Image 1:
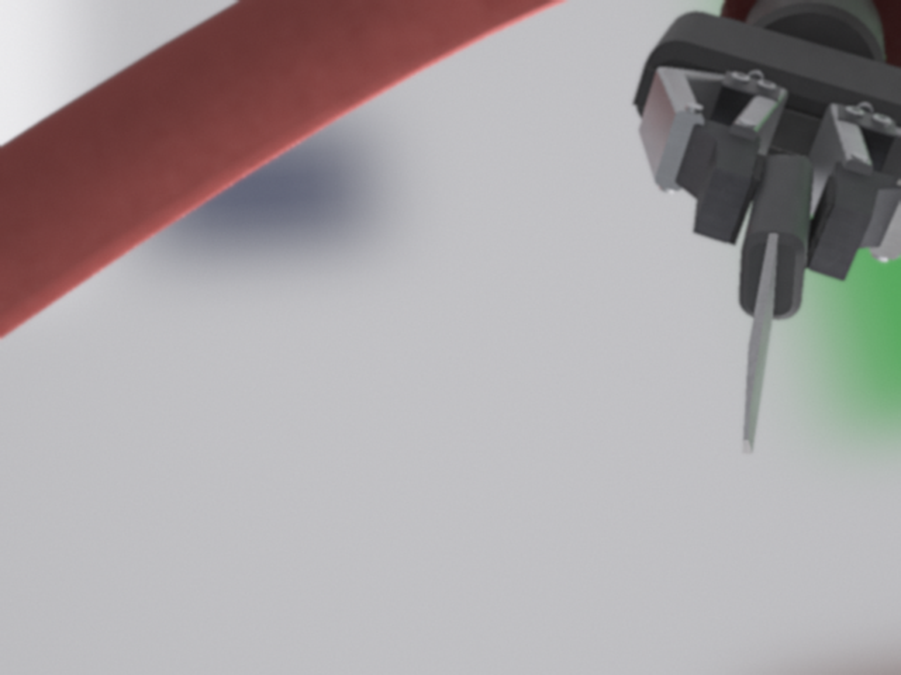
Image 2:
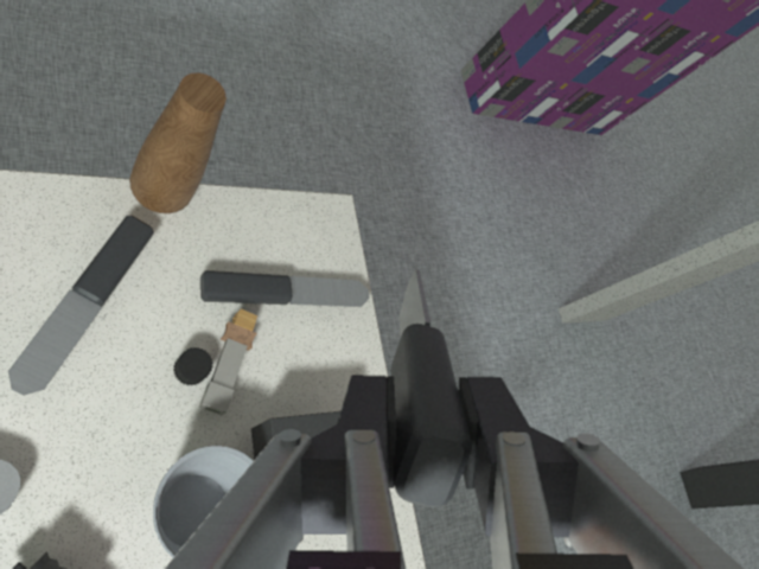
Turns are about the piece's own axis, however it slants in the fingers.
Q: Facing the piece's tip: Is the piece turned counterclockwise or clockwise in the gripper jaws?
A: counterclockwise
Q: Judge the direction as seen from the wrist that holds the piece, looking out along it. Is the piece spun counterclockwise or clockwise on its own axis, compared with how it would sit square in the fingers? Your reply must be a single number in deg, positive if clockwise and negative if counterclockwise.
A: 16
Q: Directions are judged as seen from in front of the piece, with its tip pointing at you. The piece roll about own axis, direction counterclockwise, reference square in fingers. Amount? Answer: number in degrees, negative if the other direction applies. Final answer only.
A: 16
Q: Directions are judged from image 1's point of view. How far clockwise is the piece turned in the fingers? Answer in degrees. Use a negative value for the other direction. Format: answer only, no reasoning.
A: -16
